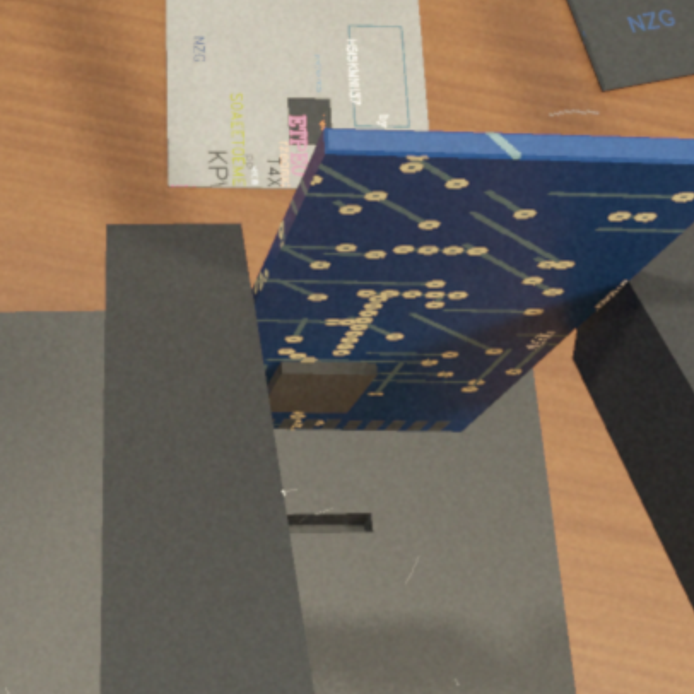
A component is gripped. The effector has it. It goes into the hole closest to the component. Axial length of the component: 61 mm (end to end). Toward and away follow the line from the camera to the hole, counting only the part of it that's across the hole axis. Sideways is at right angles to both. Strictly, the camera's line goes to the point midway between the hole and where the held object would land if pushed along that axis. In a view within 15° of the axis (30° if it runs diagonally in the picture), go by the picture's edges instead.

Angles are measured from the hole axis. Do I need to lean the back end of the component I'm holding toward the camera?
No.
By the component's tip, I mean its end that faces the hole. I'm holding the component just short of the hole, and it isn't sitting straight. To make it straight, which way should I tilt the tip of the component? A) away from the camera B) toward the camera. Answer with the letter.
B
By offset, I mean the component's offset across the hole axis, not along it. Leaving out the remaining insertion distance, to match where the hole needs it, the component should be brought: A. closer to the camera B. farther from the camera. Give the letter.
B
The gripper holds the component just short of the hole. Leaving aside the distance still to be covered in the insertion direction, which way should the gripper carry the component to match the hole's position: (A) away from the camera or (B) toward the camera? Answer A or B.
A
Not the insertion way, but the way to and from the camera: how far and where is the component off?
10.2 mm too close to the camera
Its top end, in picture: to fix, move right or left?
left
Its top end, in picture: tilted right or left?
right
